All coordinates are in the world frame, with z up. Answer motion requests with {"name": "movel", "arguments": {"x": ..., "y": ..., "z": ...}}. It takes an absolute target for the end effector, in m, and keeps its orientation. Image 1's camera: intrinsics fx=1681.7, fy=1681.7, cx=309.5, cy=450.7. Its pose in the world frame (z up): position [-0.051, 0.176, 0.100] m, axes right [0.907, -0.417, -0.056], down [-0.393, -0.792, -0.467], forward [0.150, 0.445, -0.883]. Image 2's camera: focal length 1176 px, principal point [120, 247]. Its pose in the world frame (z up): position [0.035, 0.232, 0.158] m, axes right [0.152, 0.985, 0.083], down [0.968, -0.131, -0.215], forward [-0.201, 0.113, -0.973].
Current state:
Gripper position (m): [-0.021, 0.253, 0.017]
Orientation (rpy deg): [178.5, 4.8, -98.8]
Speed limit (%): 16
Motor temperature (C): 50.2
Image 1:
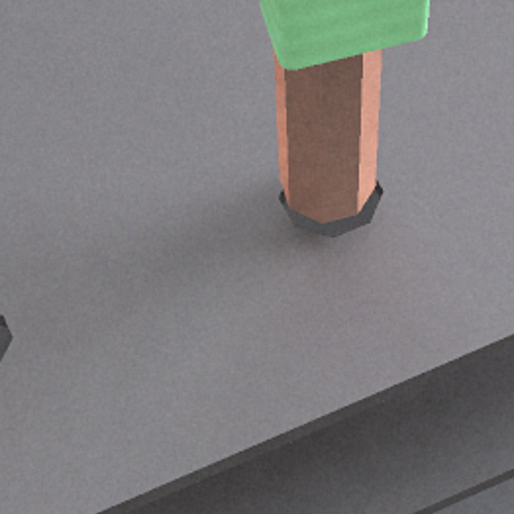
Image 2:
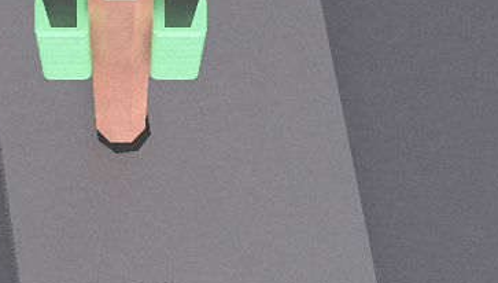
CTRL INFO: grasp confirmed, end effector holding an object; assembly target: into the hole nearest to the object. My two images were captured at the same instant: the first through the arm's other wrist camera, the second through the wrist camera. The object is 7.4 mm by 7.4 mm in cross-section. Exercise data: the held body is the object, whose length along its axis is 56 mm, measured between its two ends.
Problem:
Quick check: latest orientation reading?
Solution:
[178.5, 4.8, -98.8]
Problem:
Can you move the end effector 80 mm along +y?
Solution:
{"name": "movel", "arguments": {"x": -0.021, "y": 0.333, "z": 0.017}}
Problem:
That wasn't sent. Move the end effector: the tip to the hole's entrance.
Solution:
{"name": "movel", "arguments": {"x": -0.021, "y": 0.253, "z": 0.015}}
